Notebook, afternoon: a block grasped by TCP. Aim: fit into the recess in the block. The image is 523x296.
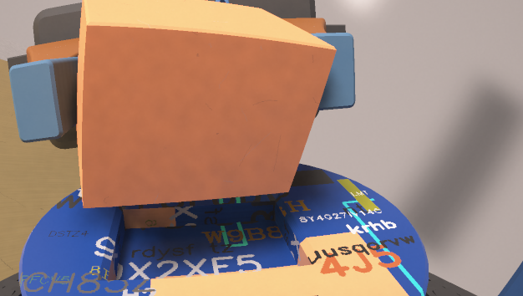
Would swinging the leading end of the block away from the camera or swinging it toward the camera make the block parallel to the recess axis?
Toward

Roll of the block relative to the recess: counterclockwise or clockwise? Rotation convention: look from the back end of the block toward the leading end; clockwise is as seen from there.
Counterclockwise

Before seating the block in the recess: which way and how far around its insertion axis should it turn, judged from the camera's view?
clockwise 15°

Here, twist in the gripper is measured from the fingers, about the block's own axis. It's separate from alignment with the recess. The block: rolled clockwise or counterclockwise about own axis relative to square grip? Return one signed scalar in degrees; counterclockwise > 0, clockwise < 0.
13

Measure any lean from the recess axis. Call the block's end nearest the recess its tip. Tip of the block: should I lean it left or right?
Right.

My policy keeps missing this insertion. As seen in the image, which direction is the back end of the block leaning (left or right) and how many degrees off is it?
Right, 10 degrees
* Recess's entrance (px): (204, 230)
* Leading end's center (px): (174, 157)
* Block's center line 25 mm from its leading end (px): (198, 15)
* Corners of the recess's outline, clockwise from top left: (122, 204), (275, 195), (313, 260), (105, 275)
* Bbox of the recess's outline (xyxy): [105, 195, 313, 275]
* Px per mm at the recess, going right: 5.2
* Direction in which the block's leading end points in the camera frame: [-0.20, 0.84, 0.50]
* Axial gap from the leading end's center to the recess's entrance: 14.9 mm
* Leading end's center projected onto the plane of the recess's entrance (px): (178, 230)
